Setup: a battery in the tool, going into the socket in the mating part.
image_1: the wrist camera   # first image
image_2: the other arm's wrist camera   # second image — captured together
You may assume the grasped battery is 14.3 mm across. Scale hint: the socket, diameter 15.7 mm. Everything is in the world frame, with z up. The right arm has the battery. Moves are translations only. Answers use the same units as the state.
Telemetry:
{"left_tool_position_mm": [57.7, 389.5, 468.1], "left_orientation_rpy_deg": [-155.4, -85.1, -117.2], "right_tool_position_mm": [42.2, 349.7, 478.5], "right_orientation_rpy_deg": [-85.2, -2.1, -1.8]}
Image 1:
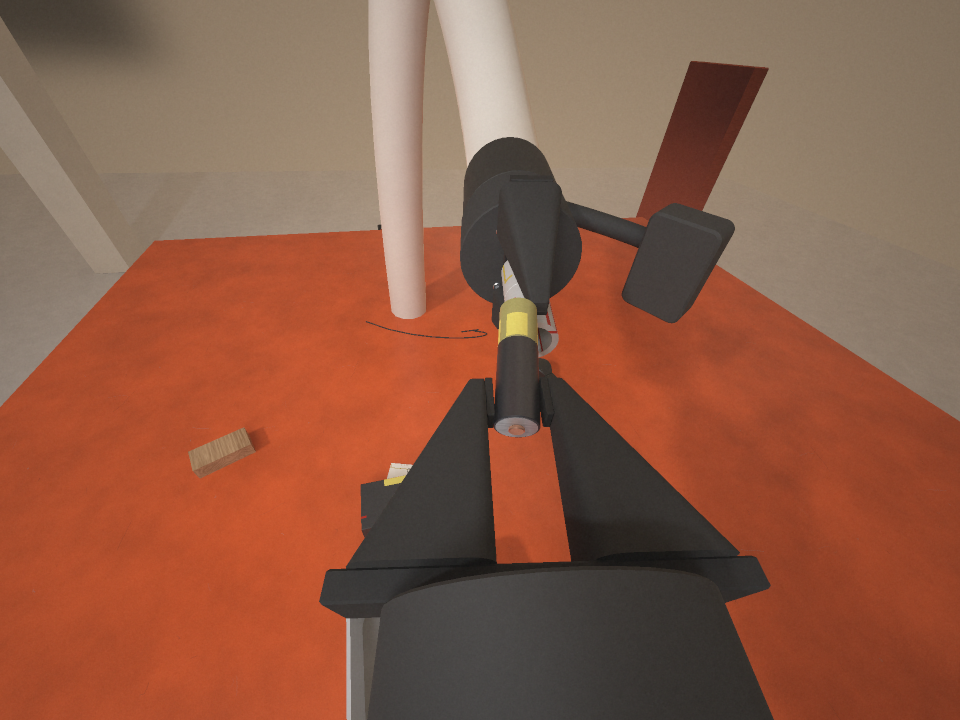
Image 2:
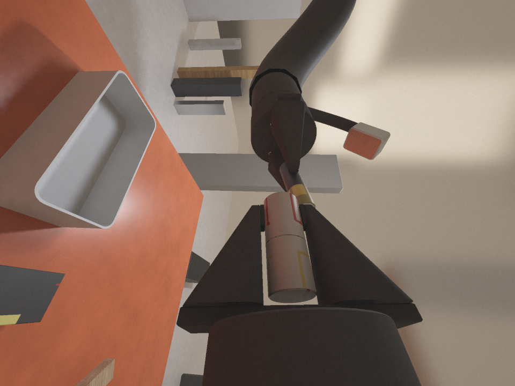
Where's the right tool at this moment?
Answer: [42.2, 349.7, 478.5]
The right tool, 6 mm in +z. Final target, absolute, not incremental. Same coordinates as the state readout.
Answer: [42.2, 349.7, 484.5]
